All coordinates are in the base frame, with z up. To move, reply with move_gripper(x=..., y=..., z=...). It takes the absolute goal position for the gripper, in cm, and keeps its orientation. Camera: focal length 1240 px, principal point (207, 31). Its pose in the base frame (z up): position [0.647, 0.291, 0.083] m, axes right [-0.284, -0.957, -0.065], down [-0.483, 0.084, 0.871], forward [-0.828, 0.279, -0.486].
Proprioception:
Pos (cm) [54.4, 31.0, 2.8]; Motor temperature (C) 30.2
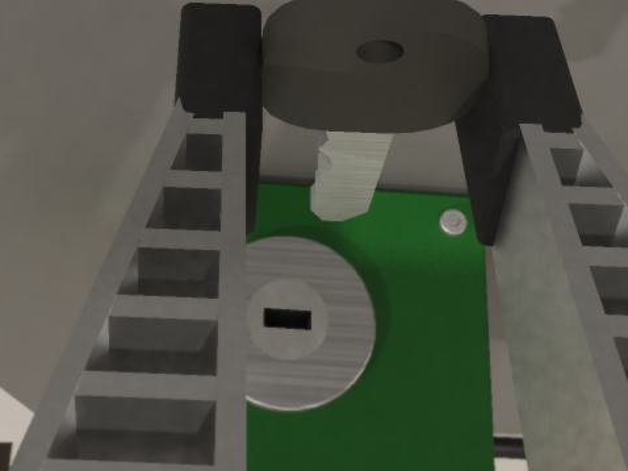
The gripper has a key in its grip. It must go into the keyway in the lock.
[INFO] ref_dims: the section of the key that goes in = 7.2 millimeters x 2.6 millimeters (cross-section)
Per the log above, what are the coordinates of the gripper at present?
[54.4, 31.0, 2.8]
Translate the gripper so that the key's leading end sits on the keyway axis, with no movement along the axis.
move_gripper(x=54.4, y=31.0, z=2.2)
